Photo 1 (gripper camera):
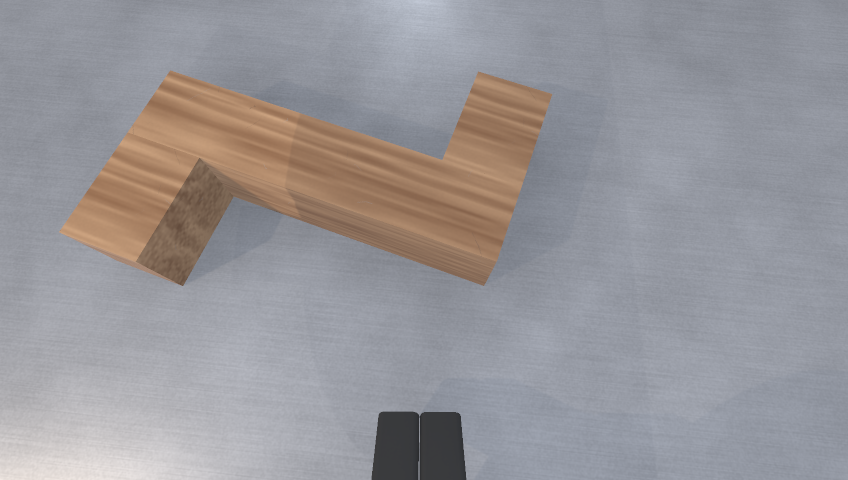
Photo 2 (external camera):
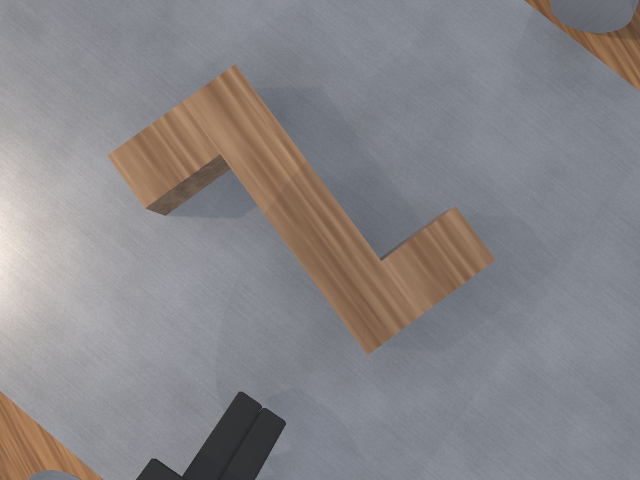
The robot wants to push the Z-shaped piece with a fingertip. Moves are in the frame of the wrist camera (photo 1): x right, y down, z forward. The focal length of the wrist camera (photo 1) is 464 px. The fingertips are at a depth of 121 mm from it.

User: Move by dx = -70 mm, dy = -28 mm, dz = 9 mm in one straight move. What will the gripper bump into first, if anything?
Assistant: Nothing

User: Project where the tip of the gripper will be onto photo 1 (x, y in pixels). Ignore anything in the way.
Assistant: [170, 313]

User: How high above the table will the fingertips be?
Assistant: 13 mm
